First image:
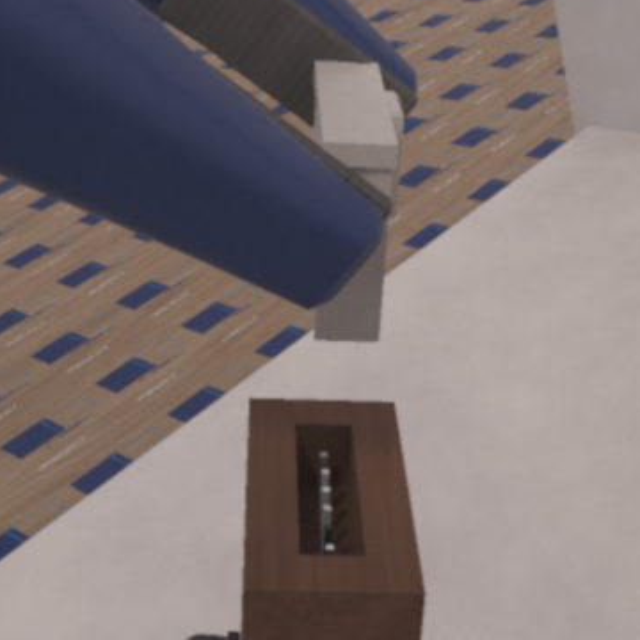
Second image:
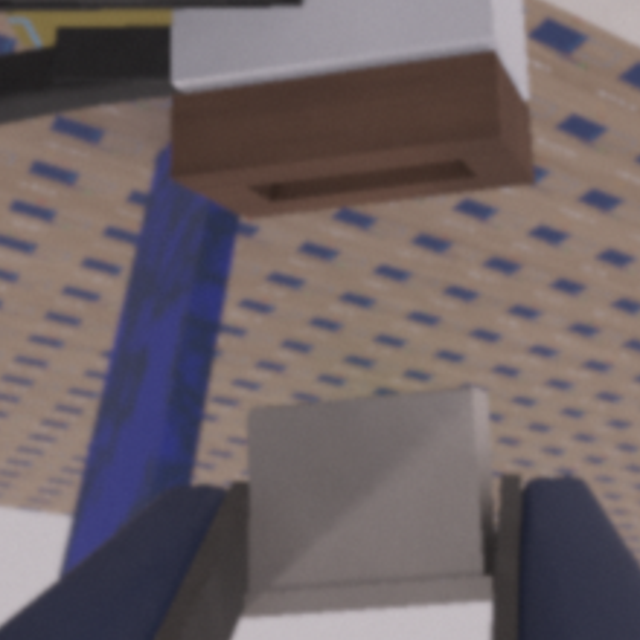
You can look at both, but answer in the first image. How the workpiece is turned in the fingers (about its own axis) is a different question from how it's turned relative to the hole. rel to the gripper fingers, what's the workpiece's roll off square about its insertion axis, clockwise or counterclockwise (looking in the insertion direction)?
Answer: counterclockwise
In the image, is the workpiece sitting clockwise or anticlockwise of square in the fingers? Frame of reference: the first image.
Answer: anticlockwise
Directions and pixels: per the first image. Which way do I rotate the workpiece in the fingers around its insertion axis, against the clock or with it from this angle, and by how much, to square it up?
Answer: With the clock, 10°
